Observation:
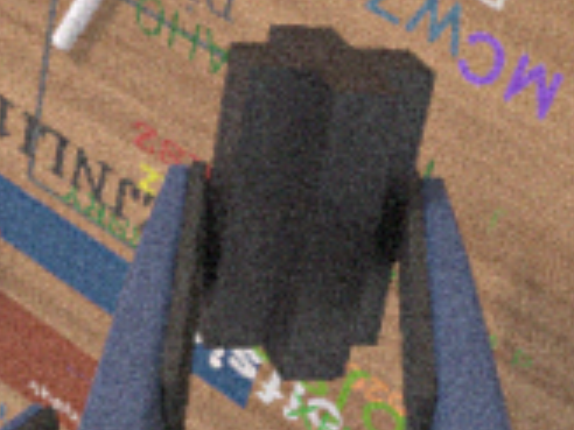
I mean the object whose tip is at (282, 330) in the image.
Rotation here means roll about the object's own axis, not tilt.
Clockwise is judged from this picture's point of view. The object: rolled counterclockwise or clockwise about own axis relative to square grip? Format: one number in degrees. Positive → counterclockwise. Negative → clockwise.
20
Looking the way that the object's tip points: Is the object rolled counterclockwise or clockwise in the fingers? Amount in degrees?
counterclockwise, 20°
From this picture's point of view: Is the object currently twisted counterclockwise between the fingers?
yes
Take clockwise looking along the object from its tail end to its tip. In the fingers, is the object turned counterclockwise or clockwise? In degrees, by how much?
counterclockwise, 20°
